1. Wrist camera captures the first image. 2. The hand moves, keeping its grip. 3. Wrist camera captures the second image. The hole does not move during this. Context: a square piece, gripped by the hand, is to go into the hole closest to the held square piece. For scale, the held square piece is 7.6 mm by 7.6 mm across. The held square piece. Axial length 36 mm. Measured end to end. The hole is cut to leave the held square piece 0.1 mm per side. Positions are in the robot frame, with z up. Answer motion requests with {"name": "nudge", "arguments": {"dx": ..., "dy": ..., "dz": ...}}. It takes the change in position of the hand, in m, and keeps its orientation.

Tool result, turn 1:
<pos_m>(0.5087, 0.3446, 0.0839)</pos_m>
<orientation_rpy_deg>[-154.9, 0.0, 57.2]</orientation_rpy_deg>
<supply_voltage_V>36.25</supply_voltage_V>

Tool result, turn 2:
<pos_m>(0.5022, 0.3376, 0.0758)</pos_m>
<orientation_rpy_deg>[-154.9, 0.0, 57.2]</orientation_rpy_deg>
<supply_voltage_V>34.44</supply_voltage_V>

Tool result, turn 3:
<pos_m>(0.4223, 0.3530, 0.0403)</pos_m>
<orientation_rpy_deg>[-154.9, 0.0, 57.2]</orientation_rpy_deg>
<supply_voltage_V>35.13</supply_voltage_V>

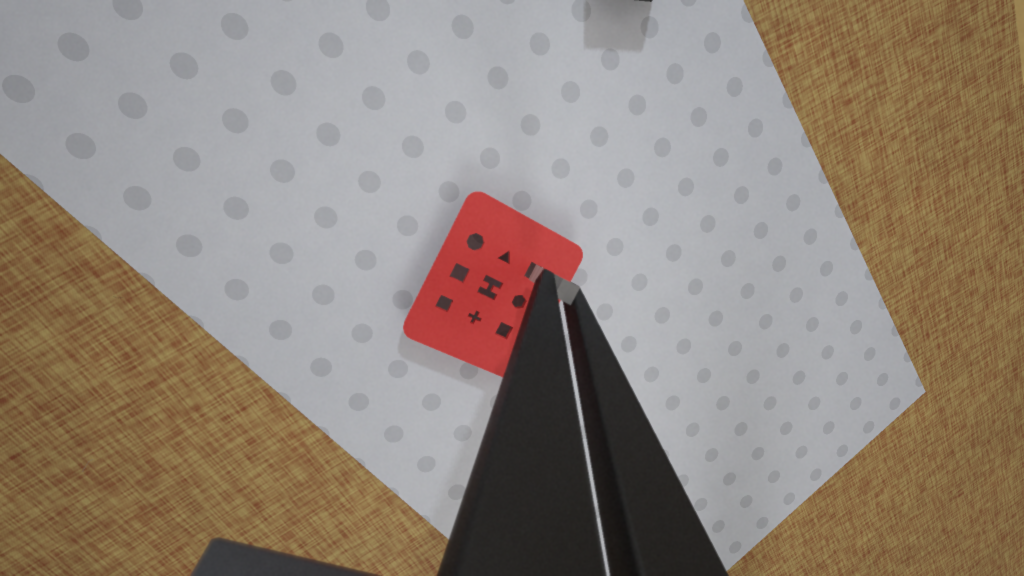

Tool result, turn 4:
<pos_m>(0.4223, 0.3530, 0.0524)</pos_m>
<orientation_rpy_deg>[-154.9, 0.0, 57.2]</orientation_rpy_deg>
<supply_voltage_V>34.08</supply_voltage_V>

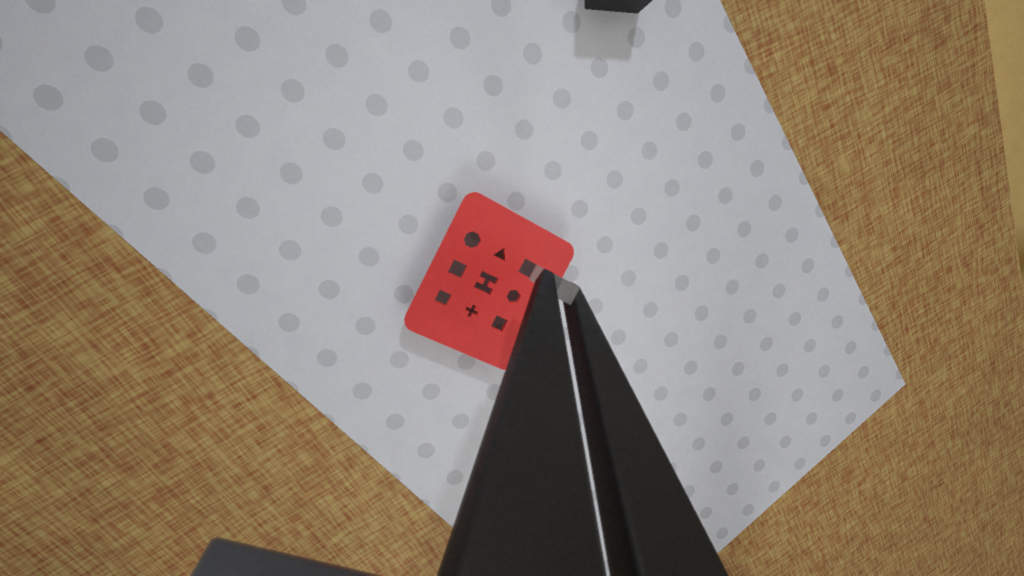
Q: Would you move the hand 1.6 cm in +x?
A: {"name": "nudge", "arguments": {"dx": 0.0160, "dy": 0.0000, "dz": 0.0000}}

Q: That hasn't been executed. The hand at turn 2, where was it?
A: (0.5022, 0.3376, 0.0758)

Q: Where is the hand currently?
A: (0.4223, 0.3530, 0.0524)
